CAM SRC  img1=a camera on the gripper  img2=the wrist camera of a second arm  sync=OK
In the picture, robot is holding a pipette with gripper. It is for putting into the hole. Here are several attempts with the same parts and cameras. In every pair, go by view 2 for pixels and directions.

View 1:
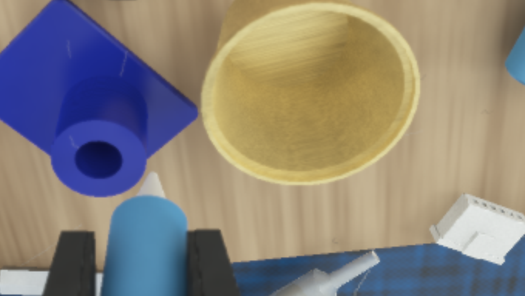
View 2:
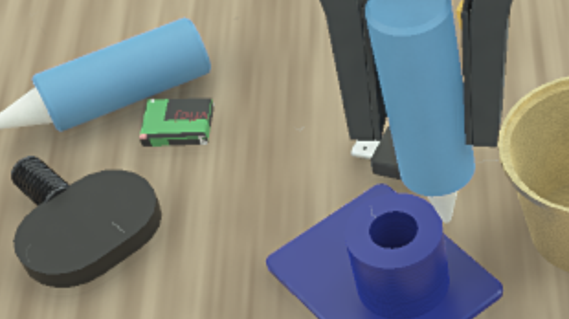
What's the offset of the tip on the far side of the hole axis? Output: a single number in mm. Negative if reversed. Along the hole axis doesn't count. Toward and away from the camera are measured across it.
-3.5

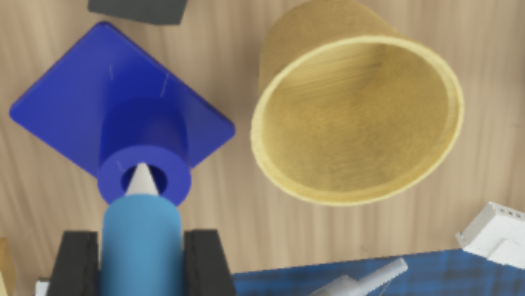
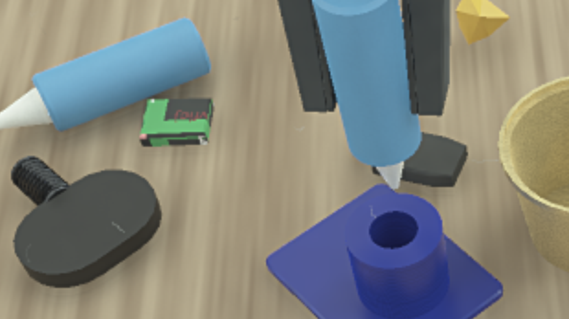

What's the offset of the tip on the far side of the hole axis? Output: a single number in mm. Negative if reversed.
9.2

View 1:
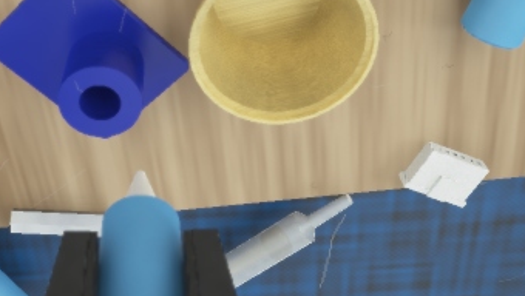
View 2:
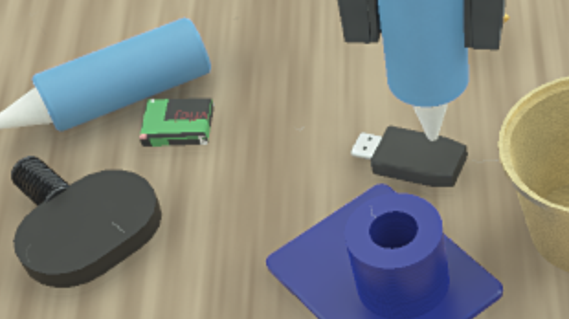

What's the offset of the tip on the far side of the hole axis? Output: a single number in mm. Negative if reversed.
-2.2
